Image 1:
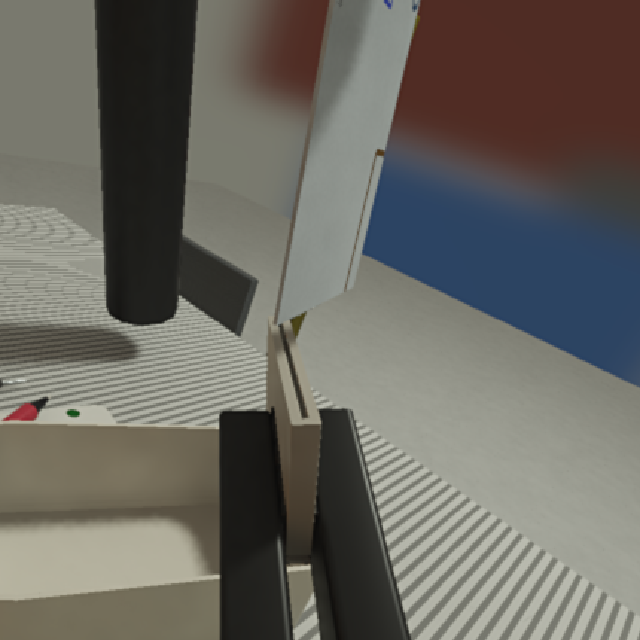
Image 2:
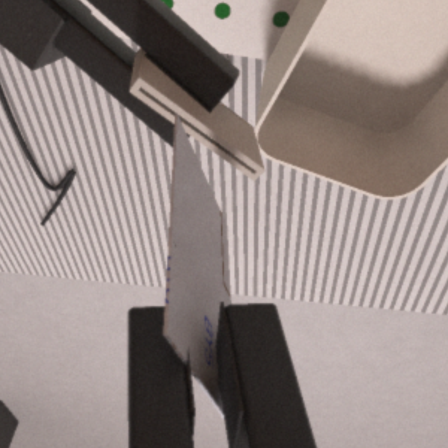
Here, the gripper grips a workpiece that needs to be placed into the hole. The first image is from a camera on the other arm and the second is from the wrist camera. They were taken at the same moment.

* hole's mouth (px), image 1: (289, 358)
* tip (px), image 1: (319, 303)
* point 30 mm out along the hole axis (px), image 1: (294, 235)
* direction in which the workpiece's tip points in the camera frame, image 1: [-0.13, 0.91, 0.40]
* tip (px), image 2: (203, 174)
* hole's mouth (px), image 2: (200, 132)
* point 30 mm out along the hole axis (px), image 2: (204, 174)
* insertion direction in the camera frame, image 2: [0.06, -0.64, 0.77]
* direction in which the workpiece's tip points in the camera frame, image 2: [0.09, -0.76, 0.65]
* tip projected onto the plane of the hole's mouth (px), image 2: (202, 159)
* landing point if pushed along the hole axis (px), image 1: (316, 345)
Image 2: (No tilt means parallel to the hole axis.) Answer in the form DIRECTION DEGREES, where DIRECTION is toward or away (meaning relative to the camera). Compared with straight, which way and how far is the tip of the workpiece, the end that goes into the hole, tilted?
toward 9
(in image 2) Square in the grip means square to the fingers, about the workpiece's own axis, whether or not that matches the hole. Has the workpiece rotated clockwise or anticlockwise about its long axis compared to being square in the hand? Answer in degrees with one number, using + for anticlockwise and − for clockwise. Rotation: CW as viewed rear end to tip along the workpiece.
+23
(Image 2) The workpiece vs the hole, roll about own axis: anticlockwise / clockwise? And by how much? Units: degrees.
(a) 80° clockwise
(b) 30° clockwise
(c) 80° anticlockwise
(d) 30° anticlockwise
b
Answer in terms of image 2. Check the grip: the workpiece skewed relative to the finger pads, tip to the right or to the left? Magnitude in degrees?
right, 5°
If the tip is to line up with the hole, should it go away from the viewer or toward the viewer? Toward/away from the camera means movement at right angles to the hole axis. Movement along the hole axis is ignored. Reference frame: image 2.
toward
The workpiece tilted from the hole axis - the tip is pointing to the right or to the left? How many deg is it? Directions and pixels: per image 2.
right, 3°
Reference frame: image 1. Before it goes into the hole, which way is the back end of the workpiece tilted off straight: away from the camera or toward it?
The back end is tilted 6° away from the camera.
